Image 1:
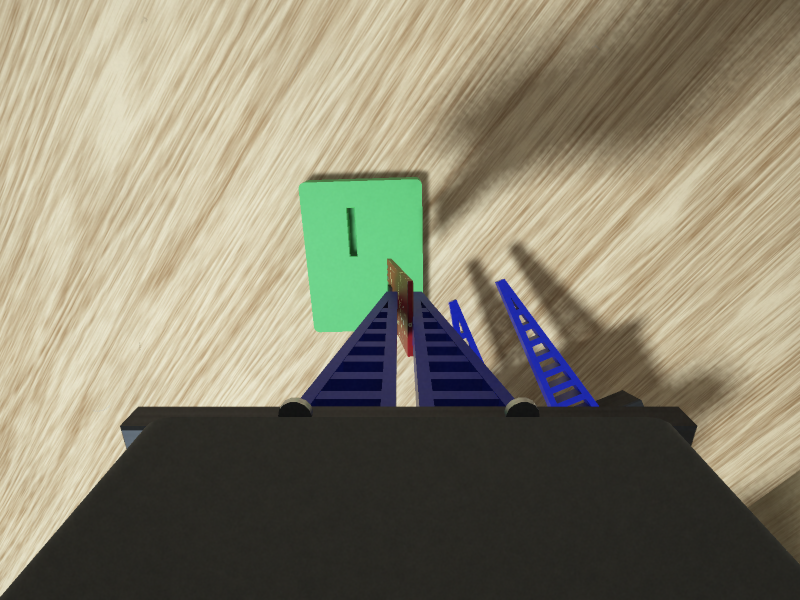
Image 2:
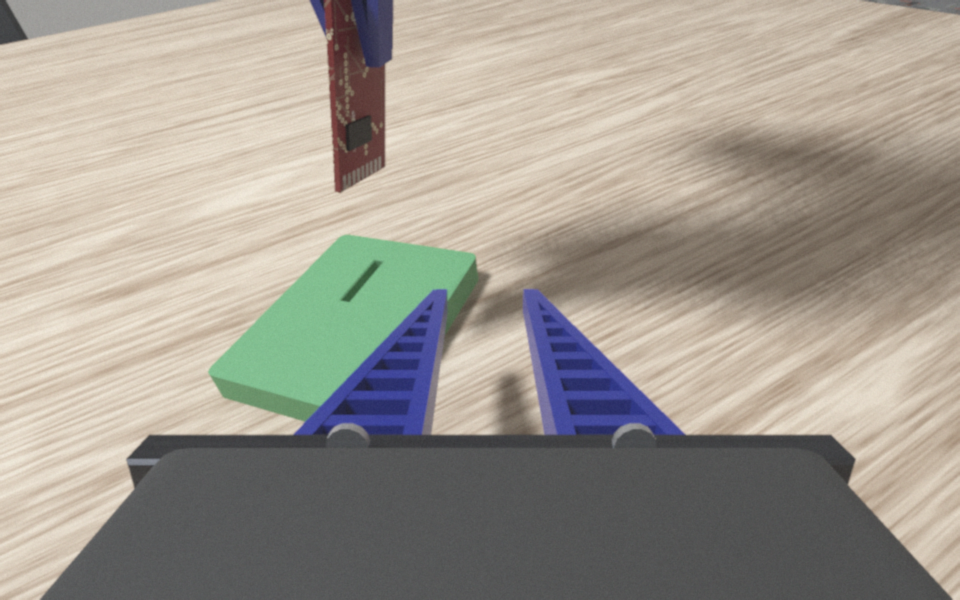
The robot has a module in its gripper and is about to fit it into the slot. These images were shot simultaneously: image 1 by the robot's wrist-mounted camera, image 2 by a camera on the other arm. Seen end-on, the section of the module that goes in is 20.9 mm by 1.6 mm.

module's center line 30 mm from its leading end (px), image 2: (358, 55)
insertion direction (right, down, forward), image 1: [0.01, -0.37, 0.93]
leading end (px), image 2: (361, 179)
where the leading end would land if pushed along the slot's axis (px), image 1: (392, 254)

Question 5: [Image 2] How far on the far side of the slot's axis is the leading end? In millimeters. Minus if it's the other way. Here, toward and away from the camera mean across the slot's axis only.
-19.8
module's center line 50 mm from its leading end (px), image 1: (410, 319)
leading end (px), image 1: (389, 285)
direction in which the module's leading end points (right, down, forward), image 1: [-0.14, -0.21, 0.97]

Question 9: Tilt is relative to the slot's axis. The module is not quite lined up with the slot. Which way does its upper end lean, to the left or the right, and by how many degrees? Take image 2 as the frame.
To the right, 12°
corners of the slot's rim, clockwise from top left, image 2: (375, 259), (383, 260), (349, 301), (340, 299)
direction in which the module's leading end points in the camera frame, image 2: [-0.10, 0.82, 0.57]
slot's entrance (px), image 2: (362, 279)
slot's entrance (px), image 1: (352, 232)
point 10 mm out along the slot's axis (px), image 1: (349, 237)
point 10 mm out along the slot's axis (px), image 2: (355, 255)
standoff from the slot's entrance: 44.8 mm
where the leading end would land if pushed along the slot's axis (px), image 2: (394, 309)

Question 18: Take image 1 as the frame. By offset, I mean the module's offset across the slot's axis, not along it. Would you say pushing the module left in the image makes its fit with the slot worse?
No

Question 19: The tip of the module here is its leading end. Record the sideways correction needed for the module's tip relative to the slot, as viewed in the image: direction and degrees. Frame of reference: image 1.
Right, 8°
